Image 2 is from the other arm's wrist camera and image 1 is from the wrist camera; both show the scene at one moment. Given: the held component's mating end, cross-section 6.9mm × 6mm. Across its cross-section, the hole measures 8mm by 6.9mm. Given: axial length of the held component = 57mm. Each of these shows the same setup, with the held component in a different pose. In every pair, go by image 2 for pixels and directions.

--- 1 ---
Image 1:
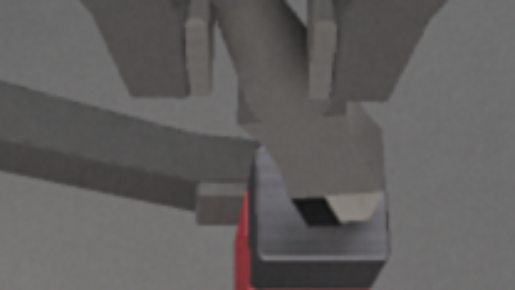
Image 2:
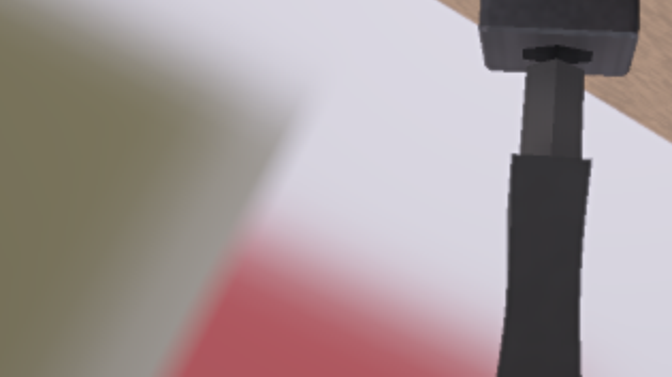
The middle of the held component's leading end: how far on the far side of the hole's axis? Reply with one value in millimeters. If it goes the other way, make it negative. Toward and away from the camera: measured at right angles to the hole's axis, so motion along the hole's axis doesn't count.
4
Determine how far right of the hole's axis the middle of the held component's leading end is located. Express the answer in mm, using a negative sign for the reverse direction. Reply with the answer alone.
0
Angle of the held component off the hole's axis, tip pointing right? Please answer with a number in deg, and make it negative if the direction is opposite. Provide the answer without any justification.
0

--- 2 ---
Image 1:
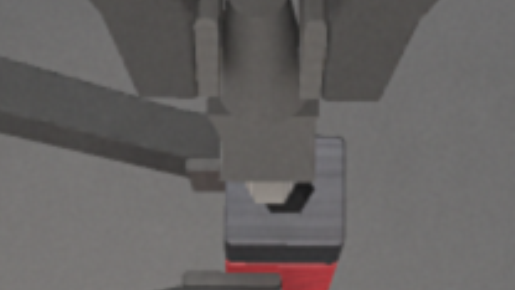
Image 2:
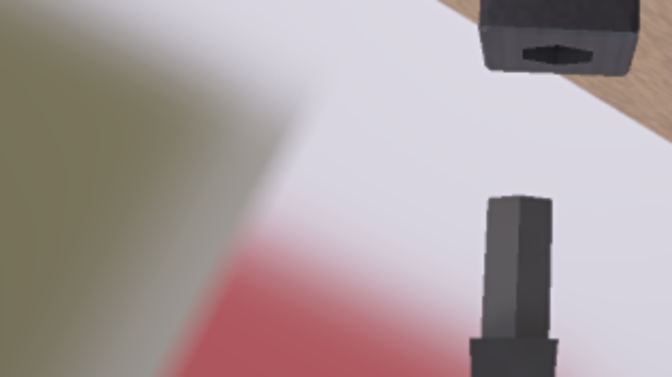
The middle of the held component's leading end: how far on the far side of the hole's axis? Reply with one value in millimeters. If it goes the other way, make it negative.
-2
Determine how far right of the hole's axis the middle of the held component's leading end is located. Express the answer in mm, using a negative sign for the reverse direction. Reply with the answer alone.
-3
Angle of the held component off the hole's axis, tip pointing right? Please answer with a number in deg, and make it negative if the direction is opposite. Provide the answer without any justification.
-1

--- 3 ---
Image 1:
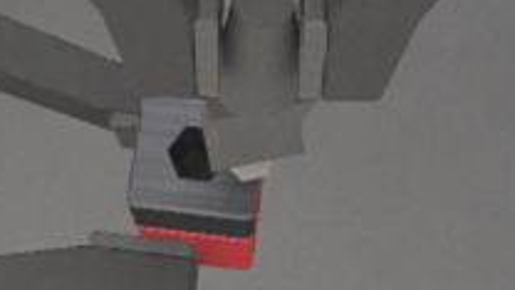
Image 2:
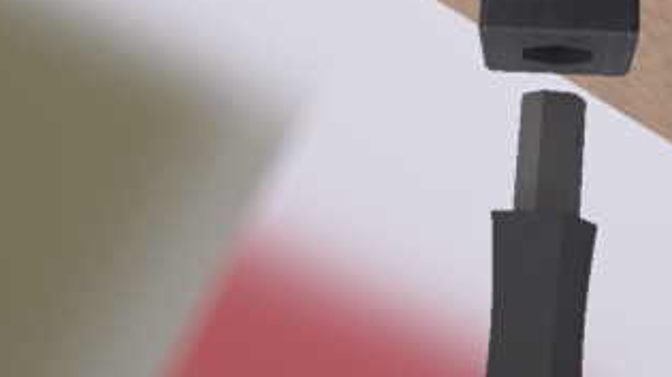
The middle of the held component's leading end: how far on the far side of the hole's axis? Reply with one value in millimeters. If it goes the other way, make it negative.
7
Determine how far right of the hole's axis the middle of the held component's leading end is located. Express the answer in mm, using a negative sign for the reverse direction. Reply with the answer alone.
0
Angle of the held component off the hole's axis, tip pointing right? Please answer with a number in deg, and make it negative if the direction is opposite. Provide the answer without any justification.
1

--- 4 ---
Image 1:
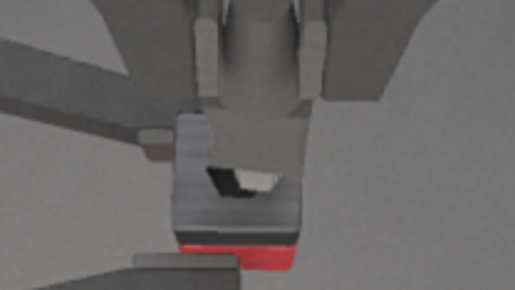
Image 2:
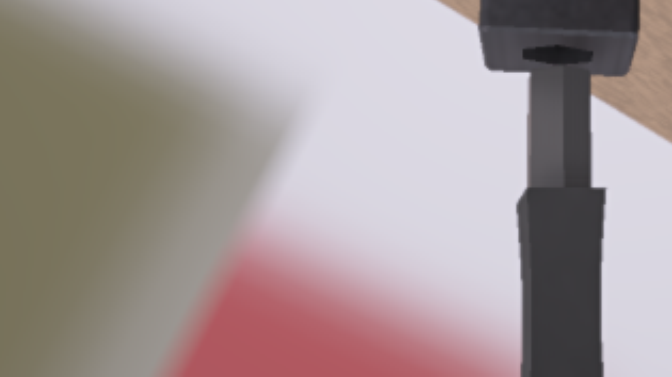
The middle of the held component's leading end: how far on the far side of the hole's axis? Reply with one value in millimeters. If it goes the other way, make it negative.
3
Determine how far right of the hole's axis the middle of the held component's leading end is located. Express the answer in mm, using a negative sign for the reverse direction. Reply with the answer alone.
0
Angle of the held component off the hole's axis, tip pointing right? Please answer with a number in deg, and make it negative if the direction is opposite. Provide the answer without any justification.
-3
